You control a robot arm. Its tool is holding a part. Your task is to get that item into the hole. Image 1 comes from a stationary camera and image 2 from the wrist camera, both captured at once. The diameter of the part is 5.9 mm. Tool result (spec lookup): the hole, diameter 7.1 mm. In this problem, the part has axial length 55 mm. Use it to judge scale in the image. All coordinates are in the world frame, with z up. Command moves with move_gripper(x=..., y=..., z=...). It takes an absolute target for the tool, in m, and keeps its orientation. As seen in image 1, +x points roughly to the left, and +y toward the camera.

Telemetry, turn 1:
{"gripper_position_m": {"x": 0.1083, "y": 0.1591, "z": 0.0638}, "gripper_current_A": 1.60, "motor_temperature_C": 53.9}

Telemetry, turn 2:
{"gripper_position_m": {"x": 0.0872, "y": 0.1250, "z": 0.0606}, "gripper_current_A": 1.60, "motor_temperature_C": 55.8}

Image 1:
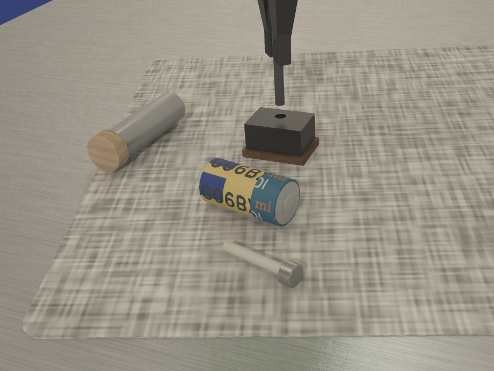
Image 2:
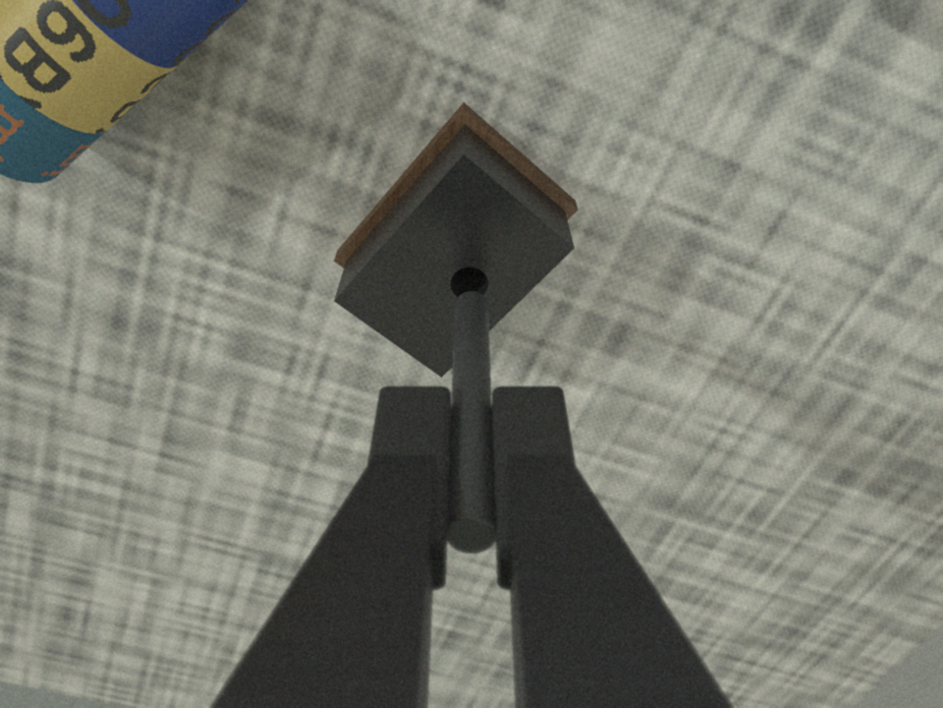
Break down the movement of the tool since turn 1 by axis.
{"x": -0.0211, "y": -0.0341, "z": -0.0032}

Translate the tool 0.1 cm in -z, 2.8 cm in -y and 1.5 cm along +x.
move_gripper(x=0.1022, y=0.0970, z=0.0596)
